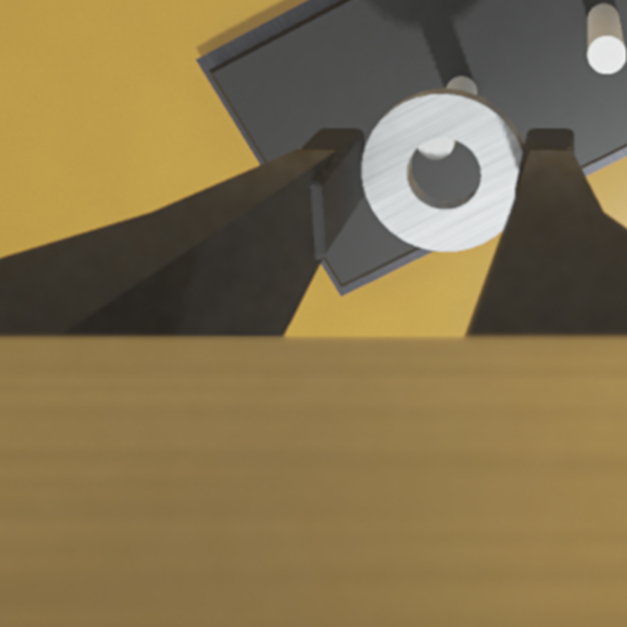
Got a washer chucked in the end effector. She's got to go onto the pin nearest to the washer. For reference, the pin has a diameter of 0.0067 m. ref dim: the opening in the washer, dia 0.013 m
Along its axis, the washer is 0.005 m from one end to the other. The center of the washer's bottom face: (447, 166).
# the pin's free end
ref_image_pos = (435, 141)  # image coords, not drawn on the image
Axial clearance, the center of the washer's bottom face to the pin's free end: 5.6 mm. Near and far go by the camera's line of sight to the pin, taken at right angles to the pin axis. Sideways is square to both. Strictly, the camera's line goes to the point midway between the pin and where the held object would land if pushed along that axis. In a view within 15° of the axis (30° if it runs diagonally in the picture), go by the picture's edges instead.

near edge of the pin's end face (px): (442, 125)
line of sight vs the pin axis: 17.4°
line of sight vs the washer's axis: 18.3°
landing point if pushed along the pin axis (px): (451, 157)
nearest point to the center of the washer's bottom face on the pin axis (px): (430, 150)

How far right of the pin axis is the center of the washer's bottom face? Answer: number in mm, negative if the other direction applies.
3.9

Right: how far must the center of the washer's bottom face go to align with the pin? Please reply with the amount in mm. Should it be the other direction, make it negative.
-3.9

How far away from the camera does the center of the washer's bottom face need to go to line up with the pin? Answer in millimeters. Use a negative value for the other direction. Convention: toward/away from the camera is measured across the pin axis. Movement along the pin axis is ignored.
-1.3

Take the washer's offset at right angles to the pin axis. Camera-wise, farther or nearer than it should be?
Farther
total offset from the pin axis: 4.1 mm
